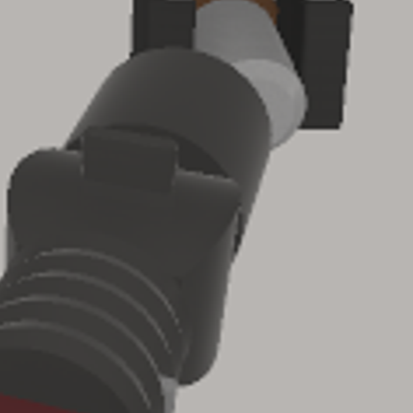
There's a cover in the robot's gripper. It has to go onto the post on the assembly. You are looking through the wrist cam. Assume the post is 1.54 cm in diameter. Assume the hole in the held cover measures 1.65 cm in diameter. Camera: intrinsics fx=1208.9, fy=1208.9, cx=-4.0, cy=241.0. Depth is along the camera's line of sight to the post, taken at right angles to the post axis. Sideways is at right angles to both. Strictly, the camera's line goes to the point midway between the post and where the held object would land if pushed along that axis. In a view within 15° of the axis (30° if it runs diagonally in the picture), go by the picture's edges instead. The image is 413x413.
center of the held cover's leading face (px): (179, 131)
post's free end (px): (253, 115)
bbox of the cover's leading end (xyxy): [91, 46, 272, 210]
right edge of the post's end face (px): (293, 102)
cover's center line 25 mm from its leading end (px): (135, 226)
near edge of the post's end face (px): (243, 81)
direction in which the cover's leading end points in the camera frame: [0.33, -0.52, 0.79]
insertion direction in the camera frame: [0.00, -0.55, 0.83]
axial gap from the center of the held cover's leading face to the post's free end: 0.66 cm
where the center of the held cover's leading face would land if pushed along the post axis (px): (173, 109)
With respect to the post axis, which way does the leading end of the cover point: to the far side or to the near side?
far side
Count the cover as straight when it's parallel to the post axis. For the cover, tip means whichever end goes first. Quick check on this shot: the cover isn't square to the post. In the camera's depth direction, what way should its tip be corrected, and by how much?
Toward the camera, 7°
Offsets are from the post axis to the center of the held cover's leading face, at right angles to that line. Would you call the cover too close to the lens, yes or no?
Yes
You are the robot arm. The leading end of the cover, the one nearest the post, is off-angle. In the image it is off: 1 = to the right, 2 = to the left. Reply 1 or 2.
1
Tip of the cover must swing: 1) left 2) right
1
